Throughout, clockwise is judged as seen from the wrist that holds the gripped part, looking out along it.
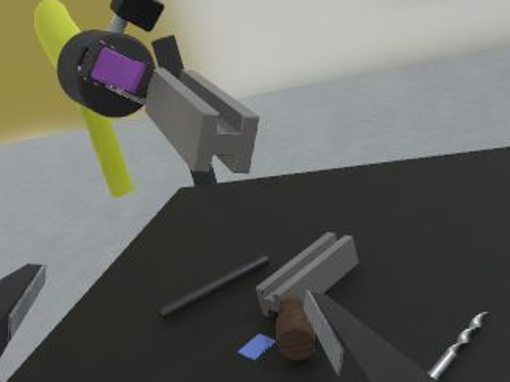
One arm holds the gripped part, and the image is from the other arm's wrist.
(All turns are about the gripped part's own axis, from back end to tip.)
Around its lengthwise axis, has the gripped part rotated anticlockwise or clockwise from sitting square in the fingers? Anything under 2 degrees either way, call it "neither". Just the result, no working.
clockwise
